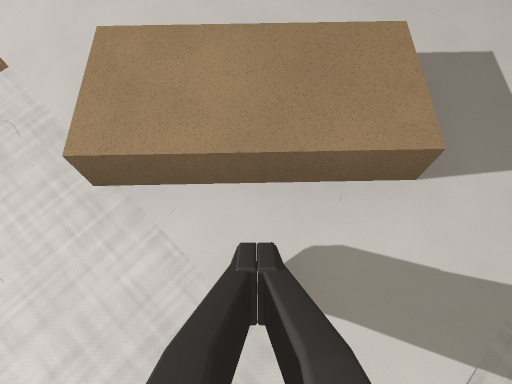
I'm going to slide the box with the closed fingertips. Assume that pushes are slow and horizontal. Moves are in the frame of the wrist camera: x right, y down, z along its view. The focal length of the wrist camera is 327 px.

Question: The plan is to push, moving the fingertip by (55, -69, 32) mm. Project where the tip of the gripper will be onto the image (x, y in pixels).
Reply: (351, 137)

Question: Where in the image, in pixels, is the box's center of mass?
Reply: (253, 101)

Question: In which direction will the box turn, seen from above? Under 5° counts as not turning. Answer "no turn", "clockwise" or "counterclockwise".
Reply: counterclockwise
